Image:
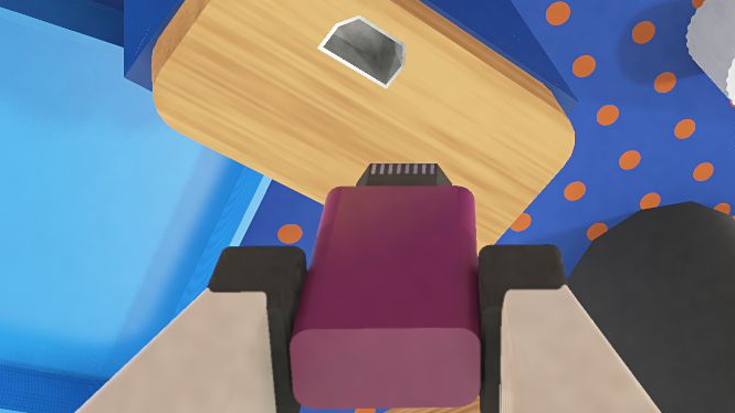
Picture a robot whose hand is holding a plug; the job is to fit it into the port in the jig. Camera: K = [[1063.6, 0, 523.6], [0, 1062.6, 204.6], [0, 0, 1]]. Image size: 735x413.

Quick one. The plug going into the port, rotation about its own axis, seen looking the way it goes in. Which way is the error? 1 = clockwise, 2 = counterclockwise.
2
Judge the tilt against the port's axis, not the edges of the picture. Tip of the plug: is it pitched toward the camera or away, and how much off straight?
Away, 14°
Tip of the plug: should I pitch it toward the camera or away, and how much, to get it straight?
Toward, 14°
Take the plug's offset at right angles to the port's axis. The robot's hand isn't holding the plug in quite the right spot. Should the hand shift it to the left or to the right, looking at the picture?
It should shift it to the right.
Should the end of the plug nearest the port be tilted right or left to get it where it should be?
left
